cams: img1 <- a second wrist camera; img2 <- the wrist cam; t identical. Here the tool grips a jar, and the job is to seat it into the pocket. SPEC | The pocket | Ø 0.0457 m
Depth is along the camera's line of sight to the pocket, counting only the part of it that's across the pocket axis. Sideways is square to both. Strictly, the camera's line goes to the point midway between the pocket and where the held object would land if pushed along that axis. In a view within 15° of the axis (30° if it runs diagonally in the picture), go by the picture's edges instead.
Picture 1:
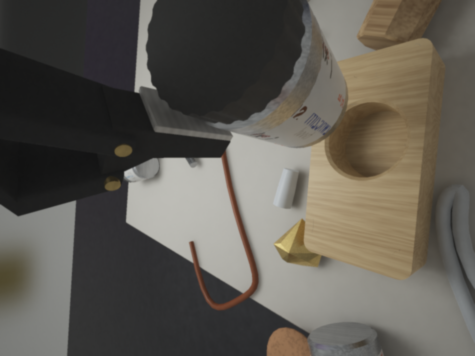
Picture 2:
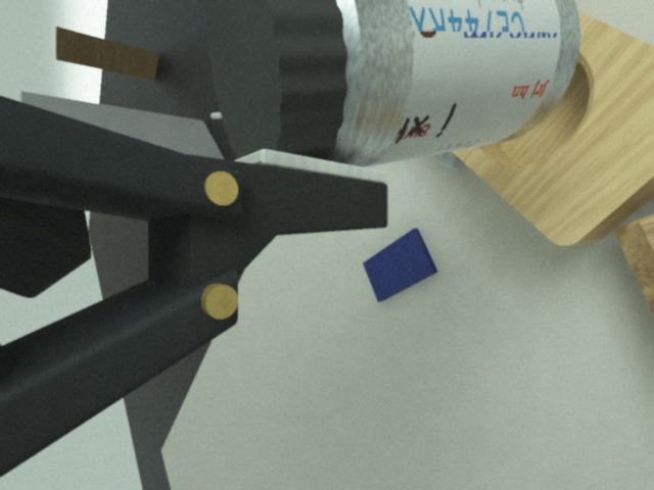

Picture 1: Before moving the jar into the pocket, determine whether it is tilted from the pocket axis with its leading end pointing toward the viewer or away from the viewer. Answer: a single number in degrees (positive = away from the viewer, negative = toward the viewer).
16

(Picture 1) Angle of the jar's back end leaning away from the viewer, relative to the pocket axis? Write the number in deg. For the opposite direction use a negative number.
-16

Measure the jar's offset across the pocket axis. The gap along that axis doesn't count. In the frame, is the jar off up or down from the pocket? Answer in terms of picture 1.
up

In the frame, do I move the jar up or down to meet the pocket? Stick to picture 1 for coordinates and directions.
down

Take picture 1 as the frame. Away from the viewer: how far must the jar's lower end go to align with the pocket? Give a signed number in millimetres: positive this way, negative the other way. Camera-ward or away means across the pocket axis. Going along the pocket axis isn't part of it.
-14.3

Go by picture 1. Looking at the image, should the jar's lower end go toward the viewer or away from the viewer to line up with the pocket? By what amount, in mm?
toward, 14.3 mm
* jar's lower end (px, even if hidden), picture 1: (300, 104)
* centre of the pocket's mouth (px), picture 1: (362, 139)
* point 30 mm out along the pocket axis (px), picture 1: (338, 131)
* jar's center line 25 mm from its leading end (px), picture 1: (282, 89)
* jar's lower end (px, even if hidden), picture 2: (501, 61)
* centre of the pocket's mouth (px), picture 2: (521, 107)
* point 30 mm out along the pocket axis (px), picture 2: (483, 91)
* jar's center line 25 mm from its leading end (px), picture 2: (436, 64)
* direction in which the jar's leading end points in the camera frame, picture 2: [0.87, -0.24, 0.43]
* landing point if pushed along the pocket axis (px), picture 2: (565, 96)
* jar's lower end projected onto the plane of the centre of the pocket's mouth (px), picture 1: (346, 122)
